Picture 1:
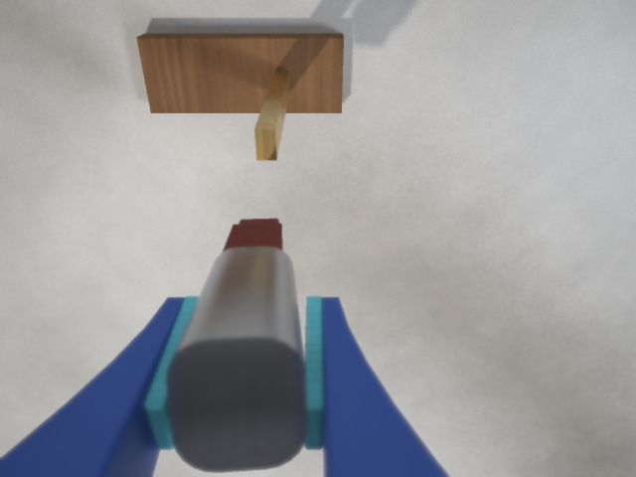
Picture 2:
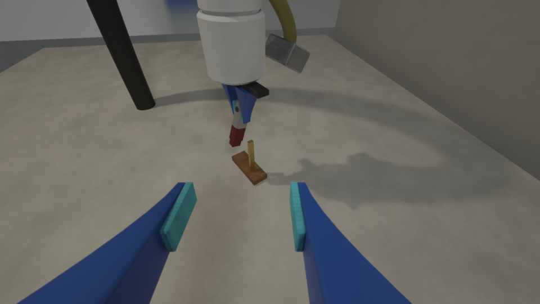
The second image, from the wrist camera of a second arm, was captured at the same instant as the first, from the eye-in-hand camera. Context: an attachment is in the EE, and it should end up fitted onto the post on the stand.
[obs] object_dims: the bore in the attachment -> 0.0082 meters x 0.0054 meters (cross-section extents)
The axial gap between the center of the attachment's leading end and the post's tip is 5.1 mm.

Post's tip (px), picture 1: (265, 145)
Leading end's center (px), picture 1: (260, 242)
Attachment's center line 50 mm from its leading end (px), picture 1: (247, 340)
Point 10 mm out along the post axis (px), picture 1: (261, 161)
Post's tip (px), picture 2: (250, 141)
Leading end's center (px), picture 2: (234, 144)
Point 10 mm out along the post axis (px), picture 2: (250, 135)
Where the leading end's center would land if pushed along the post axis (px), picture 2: (235, 147)
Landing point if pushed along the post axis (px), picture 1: (262, 232)
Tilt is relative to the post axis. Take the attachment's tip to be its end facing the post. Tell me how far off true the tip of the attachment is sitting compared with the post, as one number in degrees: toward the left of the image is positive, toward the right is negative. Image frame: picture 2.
17°
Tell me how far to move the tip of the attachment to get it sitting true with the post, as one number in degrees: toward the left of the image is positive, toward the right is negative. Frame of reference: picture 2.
-17°
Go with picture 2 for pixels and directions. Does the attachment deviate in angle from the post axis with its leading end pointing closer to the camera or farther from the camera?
Closer
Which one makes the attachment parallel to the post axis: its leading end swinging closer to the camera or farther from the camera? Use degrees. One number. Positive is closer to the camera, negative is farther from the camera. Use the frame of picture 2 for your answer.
-4
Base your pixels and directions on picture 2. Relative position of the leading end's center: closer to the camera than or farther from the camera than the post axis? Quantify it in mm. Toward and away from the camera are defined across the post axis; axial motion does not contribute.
Closer, 9.1 mm
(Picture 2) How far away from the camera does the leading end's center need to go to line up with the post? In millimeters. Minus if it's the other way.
+9.1
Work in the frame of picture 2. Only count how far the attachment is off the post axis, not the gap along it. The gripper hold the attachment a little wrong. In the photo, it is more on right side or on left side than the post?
Left side
